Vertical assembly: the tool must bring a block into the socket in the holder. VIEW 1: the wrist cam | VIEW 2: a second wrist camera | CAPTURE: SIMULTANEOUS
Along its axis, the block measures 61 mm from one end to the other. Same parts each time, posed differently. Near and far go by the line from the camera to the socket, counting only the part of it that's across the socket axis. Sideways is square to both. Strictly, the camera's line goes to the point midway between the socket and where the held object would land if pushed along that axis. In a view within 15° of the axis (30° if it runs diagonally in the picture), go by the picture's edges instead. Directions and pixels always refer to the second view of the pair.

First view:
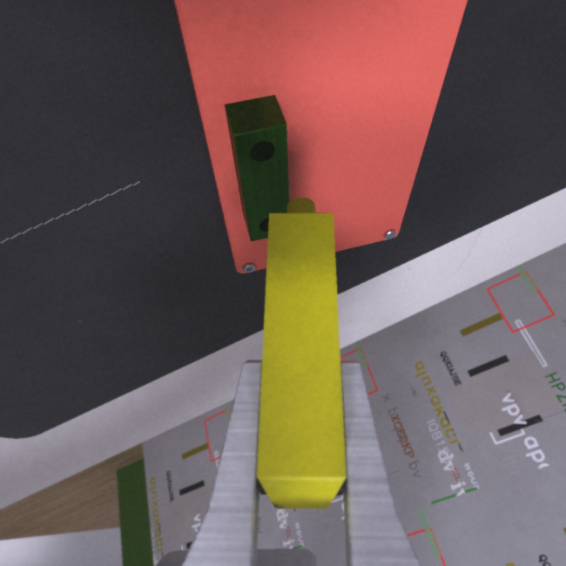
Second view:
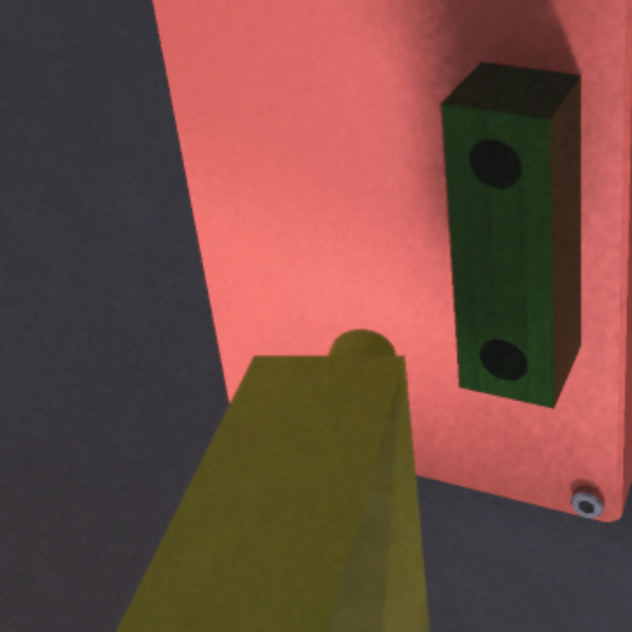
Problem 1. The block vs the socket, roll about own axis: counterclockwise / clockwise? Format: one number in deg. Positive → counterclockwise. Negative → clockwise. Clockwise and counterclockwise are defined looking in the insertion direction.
0

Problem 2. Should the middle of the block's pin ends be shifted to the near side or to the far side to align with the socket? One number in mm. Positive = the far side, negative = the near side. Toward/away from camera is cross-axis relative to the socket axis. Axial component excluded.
-7.3

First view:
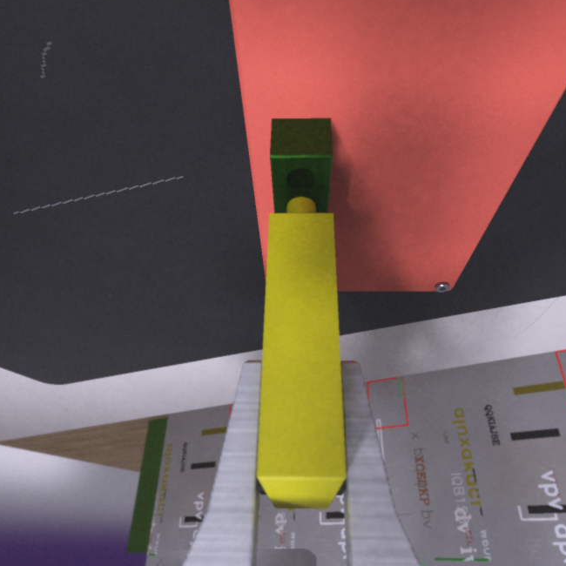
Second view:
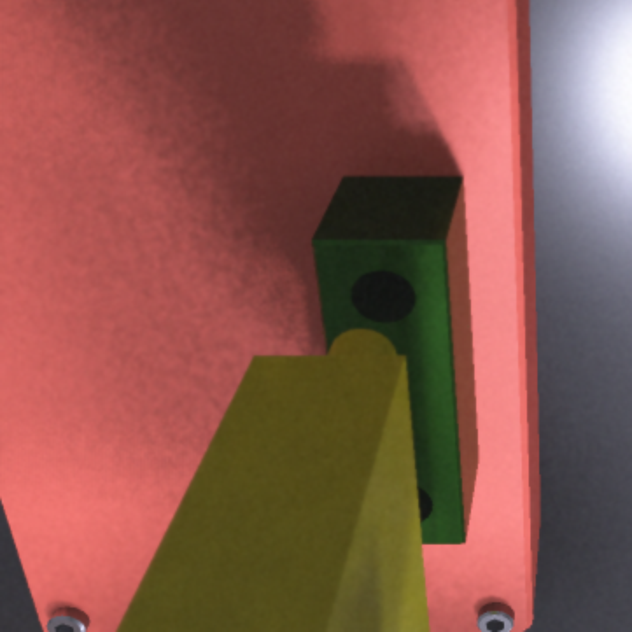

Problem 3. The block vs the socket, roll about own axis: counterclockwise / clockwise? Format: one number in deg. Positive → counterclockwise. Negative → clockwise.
0

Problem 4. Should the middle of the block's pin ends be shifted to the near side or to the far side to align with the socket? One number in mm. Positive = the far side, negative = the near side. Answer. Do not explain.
0.0

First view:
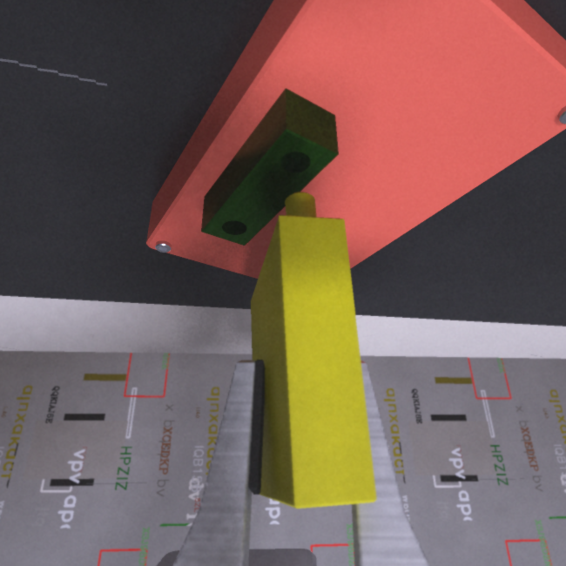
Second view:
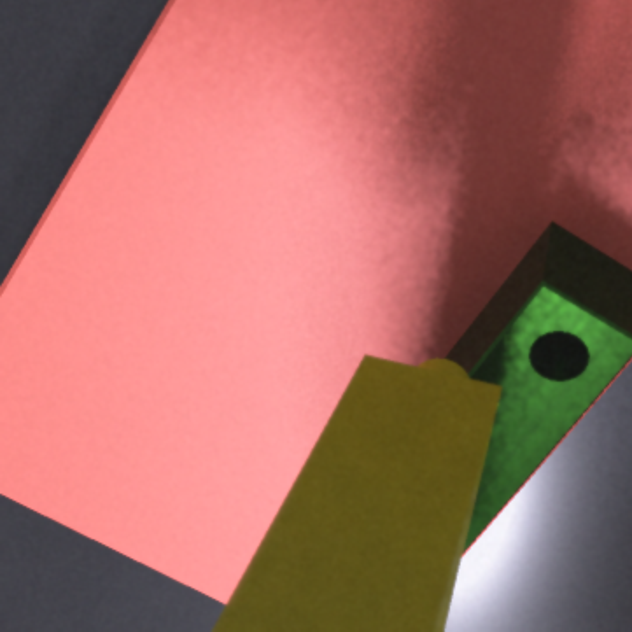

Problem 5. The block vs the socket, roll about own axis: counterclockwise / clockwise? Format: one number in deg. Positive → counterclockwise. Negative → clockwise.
22

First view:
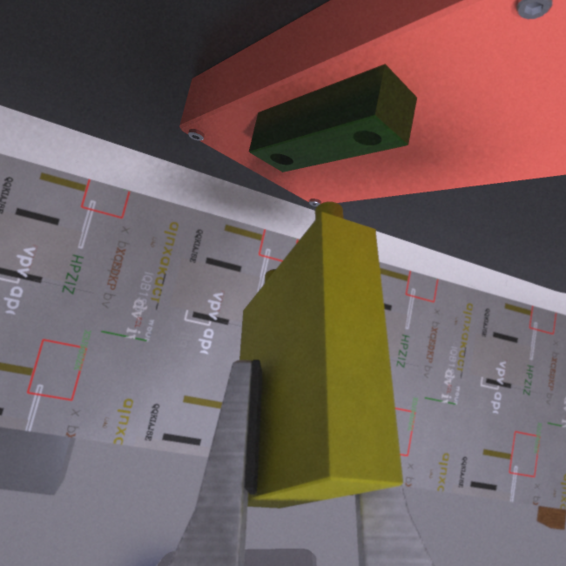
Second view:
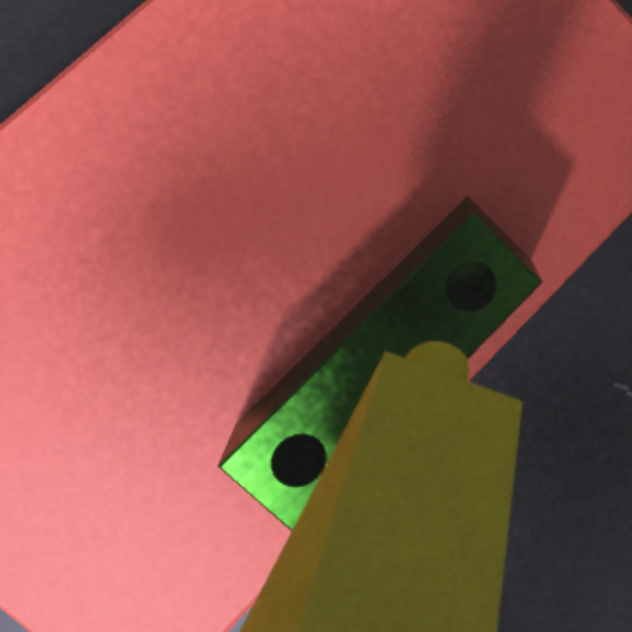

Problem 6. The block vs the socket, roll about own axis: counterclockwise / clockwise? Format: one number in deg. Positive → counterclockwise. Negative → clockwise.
22

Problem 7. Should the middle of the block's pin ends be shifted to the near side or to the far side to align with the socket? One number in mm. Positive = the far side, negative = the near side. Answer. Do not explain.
0.1
